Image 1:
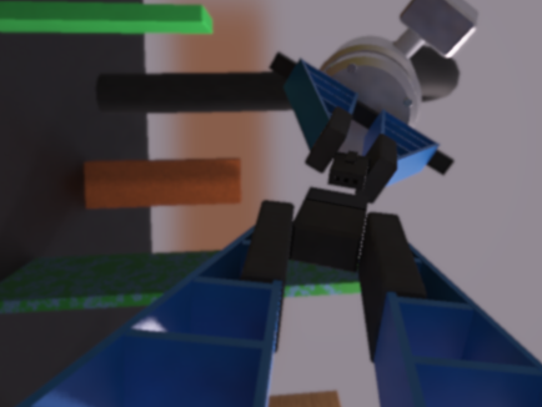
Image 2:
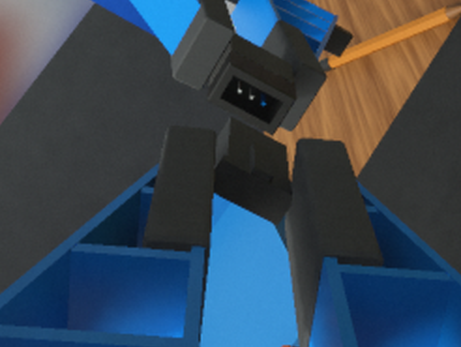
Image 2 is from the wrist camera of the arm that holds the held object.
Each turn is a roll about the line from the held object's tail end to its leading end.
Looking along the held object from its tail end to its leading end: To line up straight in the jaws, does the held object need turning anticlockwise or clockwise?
Anticlockwise
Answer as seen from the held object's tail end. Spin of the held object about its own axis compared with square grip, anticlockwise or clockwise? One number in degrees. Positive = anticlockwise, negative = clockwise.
-24
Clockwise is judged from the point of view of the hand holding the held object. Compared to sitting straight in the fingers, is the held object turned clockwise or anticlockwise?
Clockwise
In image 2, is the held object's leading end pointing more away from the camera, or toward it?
Away
